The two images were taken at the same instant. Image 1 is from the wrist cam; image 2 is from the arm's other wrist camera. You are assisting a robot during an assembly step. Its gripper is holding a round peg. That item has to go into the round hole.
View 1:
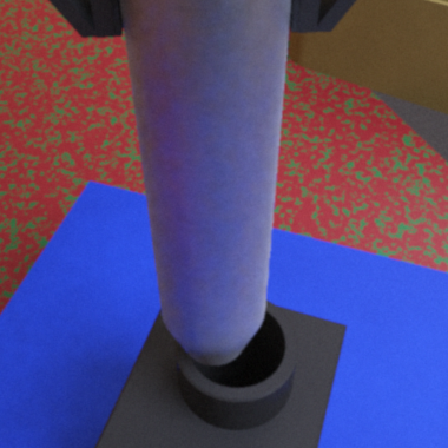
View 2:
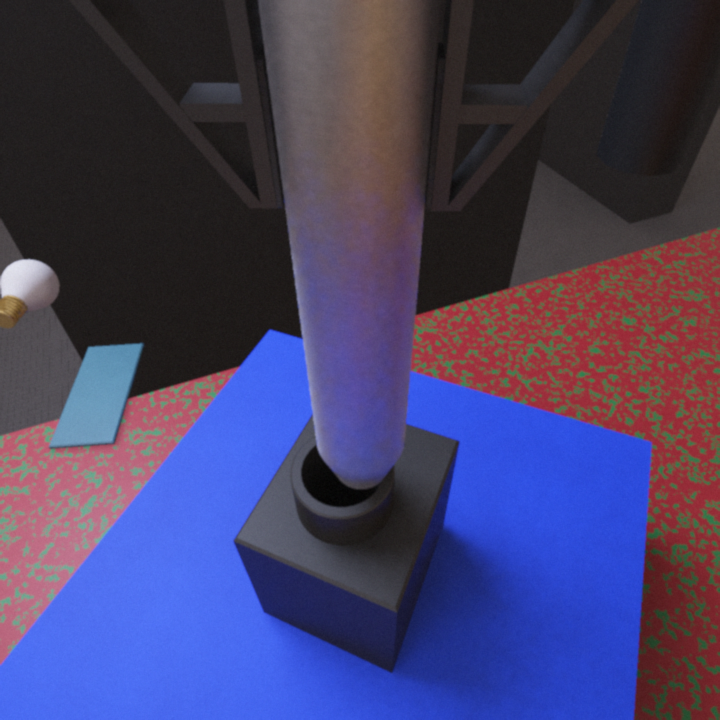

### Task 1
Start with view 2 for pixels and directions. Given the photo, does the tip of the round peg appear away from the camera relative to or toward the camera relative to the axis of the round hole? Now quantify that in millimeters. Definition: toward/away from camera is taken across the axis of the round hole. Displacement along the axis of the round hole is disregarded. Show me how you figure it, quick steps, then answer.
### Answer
View 2: tip at [361, 465], round hole at [342, 469]
View 1: tip at [213, 338], round hole at [236, 342]
Let g be the gap along the axis, d the offset away from view 2's camera, and s the offset to the right in view 2
s ≈ 4.1 mm
In view 2 it looks 0.5 mm out along the axis: 0.54 g + 0.84 d - 0.03 s = 0.5
In view 1 it looks 0.5 mm out along the axis: 0.5 g - 0.85 d - 0.17 s = 0.5
Solving: g = 1.7 mm, d = -0.4 mm
So: toward, 0.4 mm
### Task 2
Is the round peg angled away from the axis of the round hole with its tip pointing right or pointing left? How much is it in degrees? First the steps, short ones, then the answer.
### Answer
Tip at [361, 465]
50 mm back along its center line: [356, 279]
If it were straight, that would be at [354, 275]
The difference has a component of 1.8 px right
At about 6.94 px/mm, that's 1.8 / 6.94 = 0.3 mm
Its tail end leans asin(0.3 / 50) = 0° that way
So: 0°
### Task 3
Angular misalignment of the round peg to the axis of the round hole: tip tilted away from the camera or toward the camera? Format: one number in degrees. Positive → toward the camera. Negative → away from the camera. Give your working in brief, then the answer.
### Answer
Tip at [361, 465]
50 mm back along its center line: [356, 279]
If it were straight, that would be at [354, 275]
The difference has a component of 4.9 px toward the camera
At about 4.24 px/mm, that's 4.9 / 4.24 = 1.2 mm
Its tail end leans asin(1.2 / 50) = 1° that way, so its tip points away from the camera
So: -1
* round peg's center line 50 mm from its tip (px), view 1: [208, 119]
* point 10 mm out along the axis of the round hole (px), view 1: [238, 312]
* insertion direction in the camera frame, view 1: [0.01, 0.66, 0.75]
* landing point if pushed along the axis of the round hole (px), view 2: [361, 470]
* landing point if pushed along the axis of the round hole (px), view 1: [213, 343]
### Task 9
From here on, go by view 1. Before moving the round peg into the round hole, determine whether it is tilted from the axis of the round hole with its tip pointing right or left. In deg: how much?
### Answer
right, 1°
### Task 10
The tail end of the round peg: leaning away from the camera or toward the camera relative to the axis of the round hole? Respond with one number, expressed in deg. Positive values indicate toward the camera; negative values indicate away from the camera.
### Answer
-1
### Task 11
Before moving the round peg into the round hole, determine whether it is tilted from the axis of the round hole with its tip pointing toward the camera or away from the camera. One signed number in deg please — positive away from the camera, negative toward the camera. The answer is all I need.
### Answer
-1
